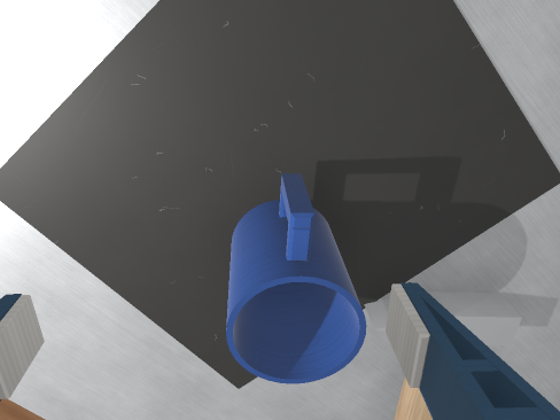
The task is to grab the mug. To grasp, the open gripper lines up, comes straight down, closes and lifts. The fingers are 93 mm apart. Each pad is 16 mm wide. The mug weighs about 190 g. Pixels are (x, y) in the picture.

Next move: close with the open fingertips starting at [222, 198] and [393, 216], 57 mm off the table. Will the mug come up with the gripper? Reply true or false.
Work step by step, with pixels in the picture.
Way in: clear.
The fingers overlap it by 16 mm from their tips.
Width at the pads: 11 mm
Once gripped, the pads press on it head-on.
Weight: about 190 g
Center of mass: [287, 268], 53 mm horizontally from the middle of where it's gripped
The pads can hold that.
Answer: true
